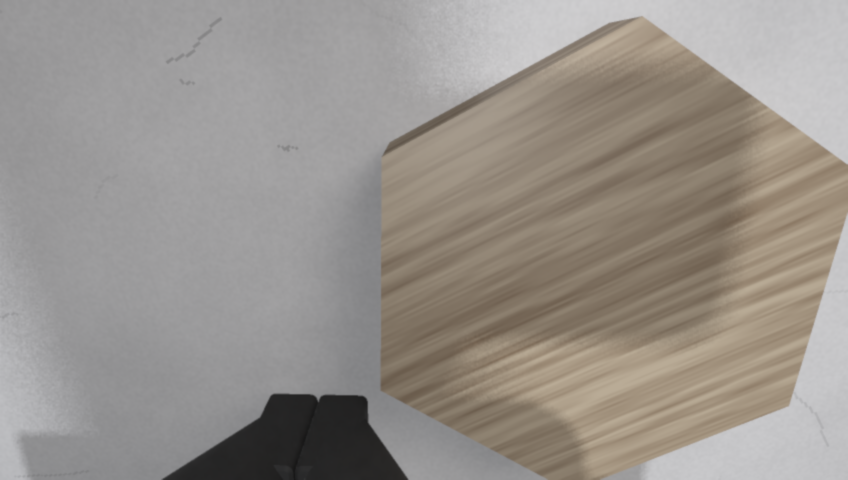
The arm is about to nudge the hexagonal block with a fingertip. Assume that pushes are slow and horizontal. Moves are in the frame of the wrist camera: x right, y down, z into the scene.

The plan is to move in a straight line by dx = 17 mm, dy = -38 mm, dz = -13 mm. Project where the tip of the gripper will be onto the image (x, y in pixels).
(420, 209)

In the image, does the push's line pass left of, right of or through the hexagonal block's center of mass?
Left of it

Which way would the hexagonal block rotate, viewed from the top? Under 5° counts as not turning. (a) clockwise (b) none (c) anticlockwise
a

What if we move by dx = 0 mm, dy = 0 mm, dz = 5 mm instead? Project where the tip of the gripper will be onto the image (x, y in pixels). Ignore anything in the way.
(326, 424)
